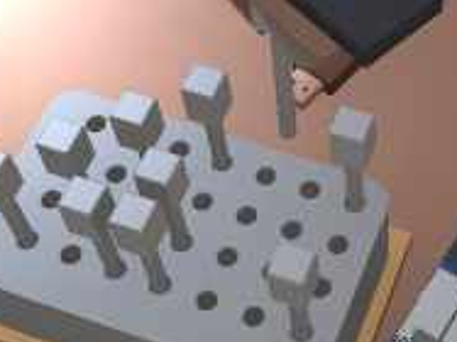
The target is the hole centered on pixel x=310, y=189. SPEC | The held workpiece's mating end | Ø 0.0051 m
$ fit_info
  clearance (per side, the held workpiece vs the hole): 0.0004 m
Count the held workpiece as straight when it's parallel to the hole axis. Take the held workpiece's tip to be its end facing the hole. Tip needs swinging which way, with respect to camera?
Toward the camera.

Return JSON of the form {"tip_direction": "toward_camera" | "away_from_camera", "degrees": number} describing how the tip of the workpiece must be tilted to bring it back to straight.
{"tip_direction": "toward_camera", "degrees": 2}

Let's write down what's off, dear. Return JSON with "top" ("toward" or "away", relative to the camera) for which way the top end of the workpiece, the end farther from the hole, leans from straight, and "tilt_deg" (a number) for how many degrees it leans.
{"top": "toward", "tilt_deg": 2}

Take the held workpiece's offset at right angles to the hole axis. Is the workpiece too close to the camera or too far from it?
Too far

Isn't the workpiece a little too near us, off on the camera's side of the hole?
No

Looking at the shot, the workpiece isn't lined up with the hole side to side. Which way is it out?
Left
